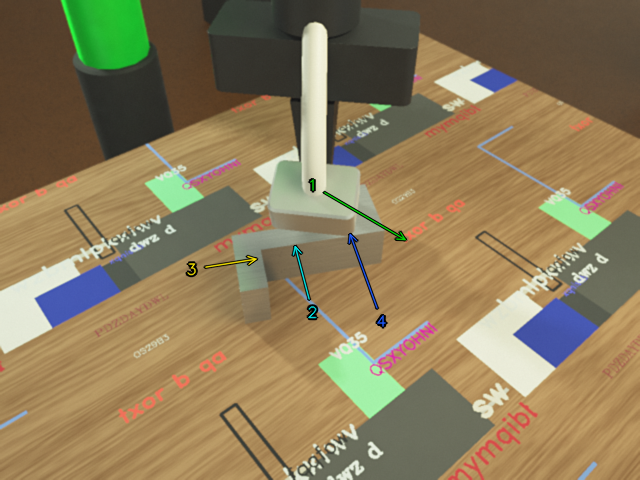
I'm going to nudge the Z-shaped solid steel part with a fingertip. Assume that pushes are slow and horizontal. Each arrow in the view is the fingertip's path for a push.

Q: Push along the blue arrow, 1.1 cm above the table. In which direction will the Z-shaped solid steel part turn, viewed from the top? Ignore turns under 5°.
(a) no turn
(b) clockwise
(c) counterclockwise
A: c
